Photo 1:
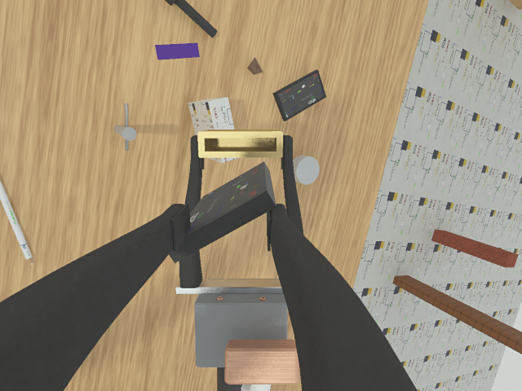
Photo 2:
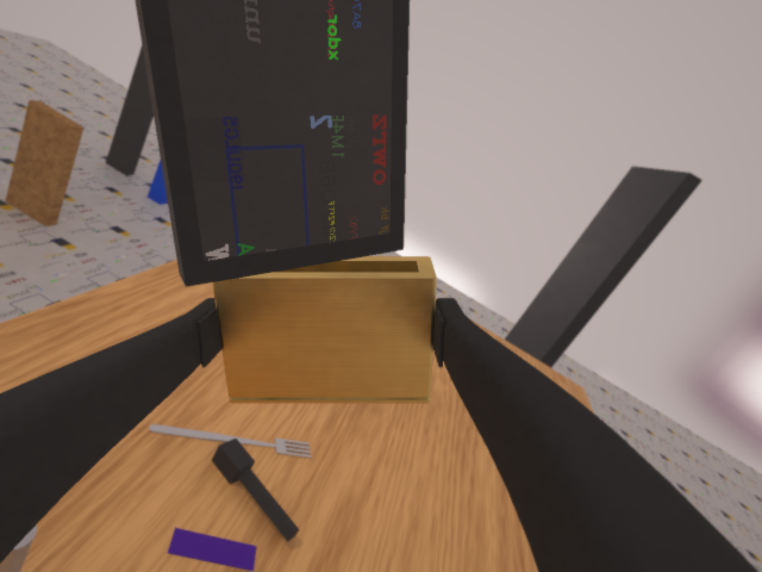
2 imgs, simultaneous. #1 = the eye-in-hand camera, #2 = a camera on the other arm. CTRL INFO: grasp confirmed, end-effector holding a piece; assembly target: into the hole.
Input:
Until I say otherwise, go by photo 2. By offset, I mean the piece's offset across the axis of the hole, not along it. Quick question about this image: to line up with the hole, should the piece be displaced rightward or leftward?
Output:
It should be displaced rightward.

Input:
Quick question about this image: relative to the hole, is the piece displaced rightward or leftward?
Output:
It's displaced leftward.

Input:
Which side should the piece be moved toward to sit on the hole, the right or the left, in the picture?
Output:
right

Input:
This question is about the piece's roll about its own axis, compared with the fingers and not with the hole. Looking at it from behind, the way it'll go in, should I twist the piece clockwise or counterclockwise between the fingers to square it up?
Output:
clockwise

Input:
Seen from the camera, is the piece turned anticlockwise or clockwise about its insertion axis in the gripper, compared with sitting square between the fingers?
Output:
Anticlockwise

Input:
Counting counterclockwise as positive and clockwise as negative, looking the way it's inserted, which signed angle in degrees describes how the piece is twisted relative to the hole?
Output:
30°

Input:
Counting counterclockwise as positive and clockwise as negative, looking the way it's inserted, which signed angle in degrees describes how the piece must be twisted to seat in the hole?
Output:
-30°

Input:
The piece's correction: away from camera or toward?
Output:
Away from the camera.

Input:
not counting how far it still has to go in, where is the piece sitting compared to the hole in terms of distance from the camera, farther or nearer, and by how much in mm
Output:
nearer, 27 mm
